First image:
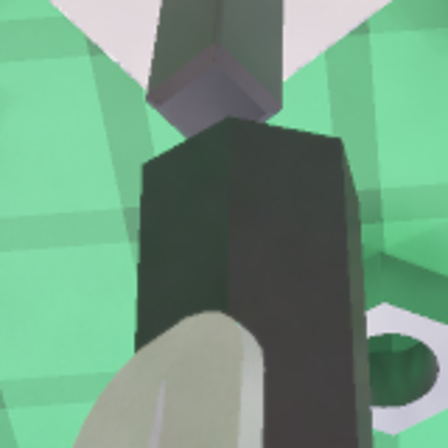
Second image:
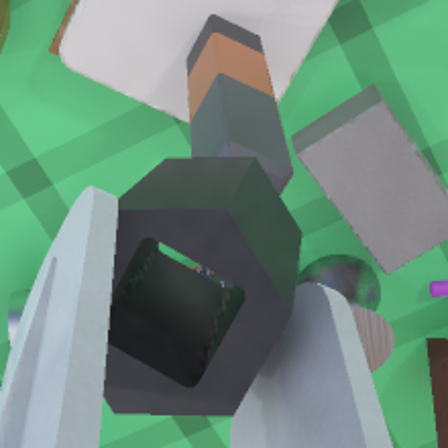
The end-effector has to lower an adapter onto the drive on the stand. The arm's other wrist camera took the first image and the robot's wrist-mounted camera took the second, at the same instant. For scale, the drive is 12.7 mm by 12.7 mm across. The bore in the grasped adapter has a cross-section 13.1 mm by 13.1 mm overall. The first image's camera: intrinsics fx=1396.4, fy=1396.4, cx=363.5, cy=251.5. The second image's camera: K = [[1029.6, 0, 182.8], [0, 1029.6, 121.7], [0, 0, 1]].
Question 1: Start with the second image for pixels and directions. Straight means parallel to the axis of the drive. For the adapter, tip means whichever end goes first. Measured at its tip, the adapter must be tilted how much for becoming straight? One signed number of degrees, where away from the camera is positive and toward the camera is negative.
-19.6°
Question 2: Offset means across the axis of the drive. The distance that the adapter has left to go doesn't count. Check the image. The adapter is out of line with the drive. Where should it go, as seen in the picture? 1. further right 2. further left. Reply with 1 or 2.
1
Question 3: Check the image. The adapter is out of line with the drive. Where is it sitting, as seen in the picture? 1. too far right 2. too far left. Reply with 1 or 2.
2
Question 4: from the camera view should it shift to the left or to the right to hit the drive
to the right
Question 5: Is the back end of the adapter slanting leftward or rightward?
It slants leftward.
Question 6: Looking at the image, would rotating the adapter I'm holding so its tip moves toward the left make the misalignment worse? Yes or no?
No
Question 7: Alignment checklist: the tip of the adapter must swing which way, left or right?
left
